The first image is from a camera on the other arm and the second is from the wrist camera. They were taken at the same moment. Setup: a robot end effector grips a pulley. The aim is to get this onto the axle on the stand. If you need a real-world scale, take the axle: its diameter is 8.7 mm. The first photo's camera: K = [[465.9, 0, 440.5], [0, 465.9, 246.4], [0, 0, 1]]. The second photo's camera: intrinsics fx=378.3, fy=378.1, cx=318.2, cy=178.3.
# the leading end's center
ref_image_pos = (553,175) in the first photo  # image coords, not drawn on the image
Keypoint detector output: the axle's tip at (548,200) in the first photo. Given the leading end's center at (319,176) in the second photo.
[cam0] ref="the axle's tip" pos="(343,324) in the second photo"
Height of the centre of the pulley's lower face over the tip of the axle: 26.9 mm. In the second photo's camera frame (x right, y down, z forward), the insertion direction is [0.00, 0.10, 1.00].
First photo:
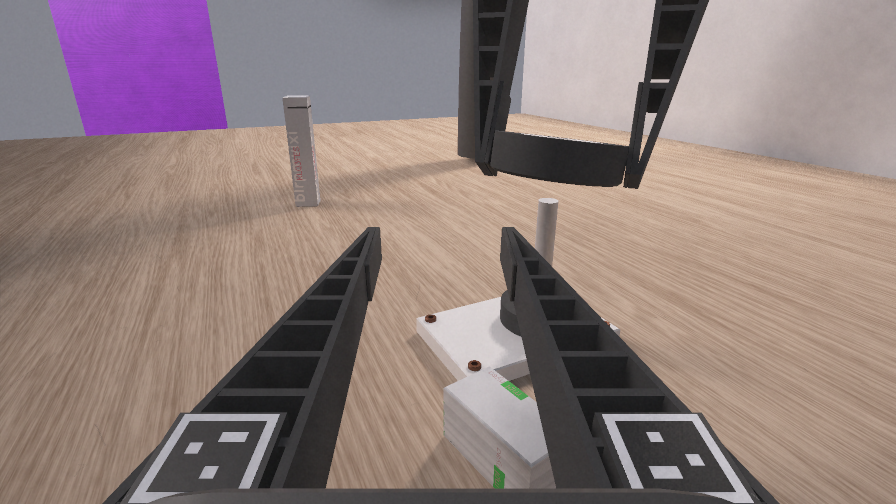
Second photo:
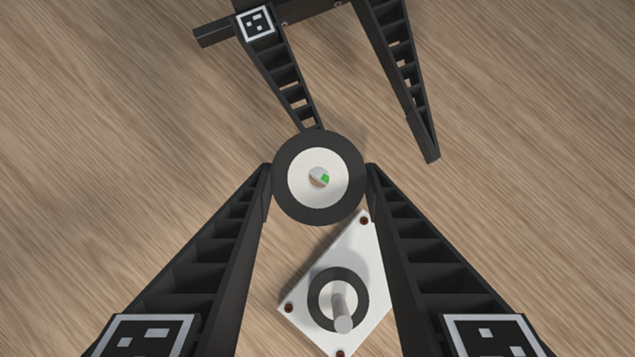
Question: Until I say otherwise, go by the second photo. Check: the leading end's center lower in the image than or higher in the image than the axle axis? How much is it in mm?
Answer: higher, 67.1 mm
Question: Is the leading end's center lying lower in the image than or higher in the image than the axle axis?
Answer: higher
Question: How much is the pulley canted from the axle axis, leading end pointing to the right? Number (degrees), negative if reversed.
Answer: 3.5
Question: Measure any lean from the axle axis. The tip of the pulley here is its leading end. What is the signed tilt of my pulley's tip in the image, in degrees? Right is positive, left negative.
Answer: 3.5°
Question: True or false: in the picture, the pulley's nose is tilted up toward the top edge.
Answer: True
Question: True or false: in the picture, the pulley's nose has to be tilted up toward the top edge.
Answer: False
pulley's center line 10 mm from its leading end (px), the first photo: (560,141)
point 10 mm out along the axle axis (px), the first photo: (550,178)
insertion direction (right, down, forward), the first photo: [0.00, 0.93, 0.37]
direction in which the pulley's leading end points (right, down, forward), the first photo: [-0.11, 0.96, 0.27]
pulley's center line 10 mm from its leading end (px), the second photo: (318,177)
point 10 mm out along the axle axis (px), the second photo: (345,331)
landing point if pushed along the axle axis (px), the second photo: (319,182)
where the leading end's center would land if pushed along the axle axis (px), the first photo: (546,259)
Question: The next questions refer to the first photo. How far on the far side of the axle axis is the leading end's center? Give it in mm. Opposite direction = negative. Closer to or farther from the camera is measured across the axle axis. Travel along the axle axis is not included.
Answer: -68.1
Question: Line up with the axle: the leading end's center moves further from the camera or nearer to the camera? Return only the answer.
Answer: further
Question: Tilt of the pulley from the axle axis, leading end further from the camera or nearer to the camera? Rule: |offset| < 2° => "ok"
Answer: nearer
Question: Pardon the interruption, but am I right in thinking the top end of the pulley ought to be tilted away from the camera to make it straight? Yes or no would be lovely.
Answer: No
